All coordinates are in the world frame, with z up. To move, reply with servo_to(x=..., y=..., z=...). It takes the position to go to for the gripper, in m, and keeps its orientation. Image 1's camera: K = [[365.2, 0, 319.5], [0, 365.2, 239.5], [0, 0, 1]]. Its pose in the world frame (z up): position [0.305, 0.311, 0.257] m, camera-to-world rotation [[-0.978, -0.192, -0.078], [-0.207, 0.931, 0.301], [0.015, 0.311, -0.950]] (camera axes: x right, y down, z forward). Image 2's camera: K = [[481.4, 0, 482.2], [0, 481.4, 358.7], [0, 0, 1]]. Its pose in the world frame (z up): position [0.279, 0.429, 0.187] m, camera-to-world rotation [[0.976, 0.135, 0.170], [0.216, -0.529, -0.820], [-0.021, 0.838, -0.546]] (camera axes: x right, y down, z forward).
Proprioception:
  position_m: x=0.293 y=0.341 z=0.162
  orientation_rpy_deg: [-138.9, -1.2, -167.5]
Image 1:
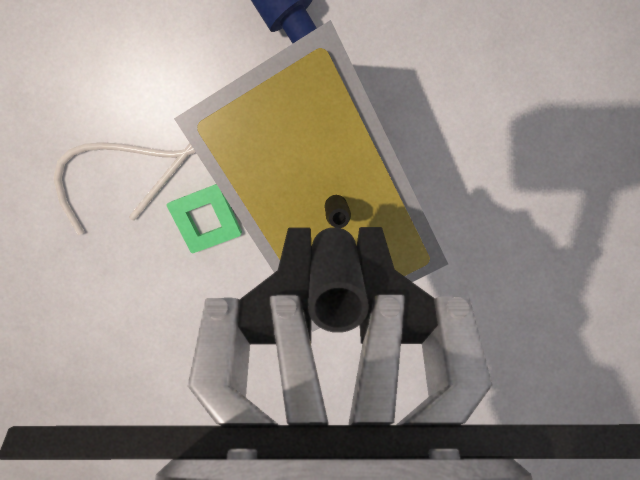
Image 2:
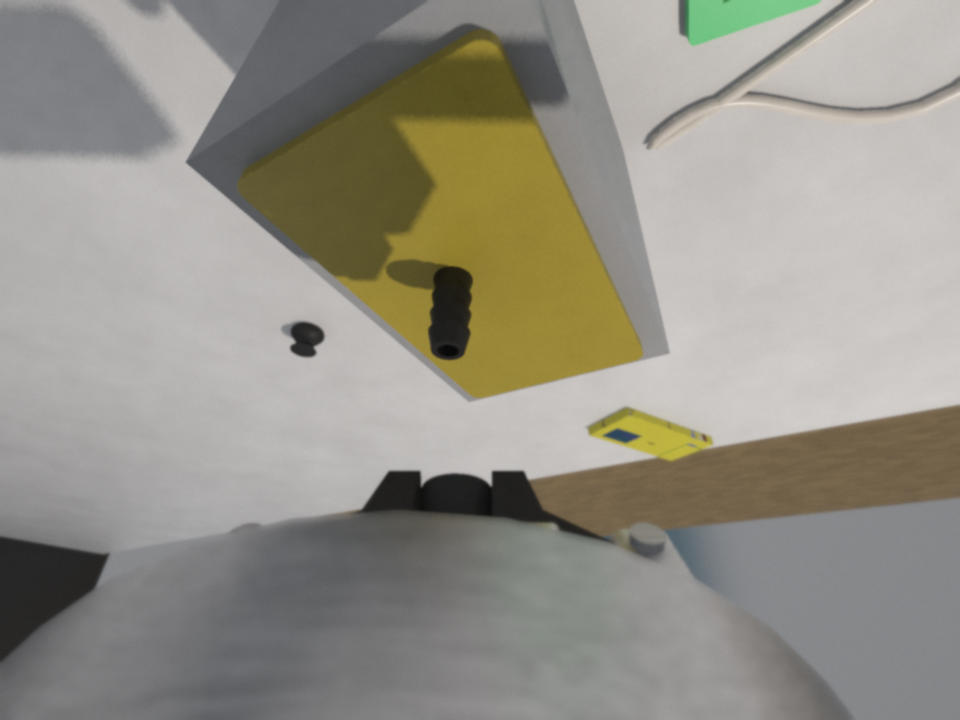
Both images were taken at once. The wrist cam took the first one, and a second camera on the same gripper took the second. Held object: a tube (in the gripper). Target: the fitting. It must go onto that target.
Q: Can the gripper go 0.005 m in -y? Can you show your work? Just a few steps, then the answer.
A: Now at x=0.293 y=0.341 z=0.162
Move by x=0.000 y=-0.005 z=0.000
x: 0.293 + 0.000 = 0.293
y: 0.341 - 0.005 = 0.336
z: 0.162 + 0.000 = 0.162
Answer: servo_to(x=0.293, y=0.336, z=0.162)
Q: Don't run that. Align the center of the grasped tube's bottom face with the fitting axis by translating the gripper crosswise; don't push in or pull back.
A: servo_to(x=0.290, y=0.340, z=0.162)
